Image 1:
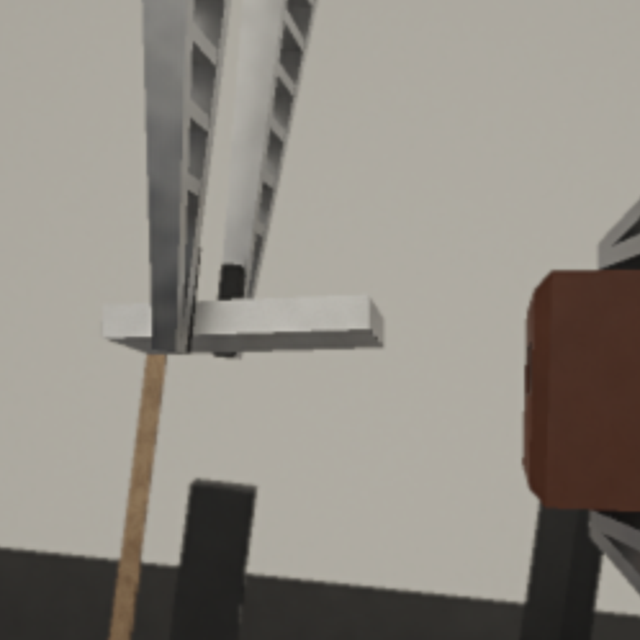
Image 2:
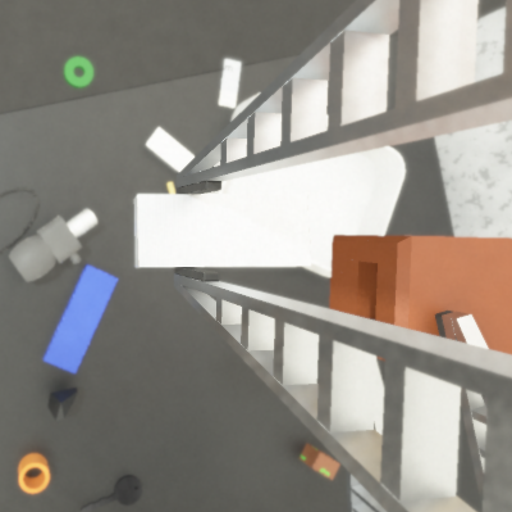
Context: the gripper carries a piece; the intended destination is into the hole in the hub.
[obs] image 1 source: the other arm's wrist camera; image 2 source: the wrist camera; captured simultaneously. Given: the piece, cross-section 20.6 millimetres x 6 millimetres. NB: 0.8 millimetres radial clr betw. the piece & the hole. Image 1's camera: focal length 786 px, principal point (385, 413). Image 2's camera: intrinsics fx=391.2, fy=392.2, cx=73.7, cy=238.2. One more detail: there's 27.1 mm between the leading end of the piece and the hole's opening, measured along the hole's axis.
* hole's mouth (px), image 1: (528, 369)
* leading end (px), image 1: (377, 323)
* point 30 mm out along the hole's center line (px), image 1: (338, 366)
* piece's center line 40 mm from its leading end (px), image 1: (171, 330)
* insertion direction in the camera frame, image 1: [0.99, 0.03, -0.15]
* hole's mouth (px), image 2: (366, 297)
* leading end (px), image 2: (303, 230)
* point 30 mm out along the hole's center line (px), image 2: (274, 296)
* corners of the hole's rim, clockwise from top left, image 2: (358, 261), (377, 263), (374, 334), (356, 328)
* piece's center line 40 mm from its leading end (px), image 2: (166, 231)
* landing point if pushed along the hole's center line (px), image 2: (392, 232)
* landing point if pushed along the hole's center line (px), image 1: (525, 324)

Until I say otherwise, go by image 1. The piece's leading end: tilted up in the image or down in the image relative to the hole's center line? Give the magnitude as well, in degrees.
up, 2.6°

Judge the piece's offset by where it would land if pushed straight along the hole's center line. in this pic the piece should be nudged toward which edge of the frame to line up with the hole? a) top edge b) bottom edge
b

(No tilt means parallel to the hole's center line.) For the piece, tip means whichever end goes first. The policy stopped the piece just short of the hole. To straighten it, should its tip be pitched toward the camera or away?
Its tip should be pitched toward the camera.

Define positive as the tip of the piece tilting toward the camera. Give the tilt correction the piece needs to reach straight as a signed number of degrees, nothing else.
1.6

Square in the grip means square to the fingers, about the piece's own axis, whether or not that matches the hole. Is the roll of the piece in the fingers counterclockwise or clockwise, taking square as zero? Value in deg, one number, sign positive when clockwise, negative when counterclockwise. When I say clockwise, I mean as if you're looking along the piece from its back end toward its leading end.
-6.2

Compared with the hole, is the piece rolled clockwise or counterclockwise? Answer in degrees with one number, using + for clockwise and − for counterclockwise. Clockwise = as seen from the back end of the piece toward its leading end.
-6.2

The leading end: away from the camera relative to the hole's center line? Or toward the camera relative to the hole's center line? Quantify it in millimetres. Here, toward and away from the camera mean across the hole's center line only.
away, 21.1 mm

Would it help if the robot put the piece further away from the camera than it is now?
No
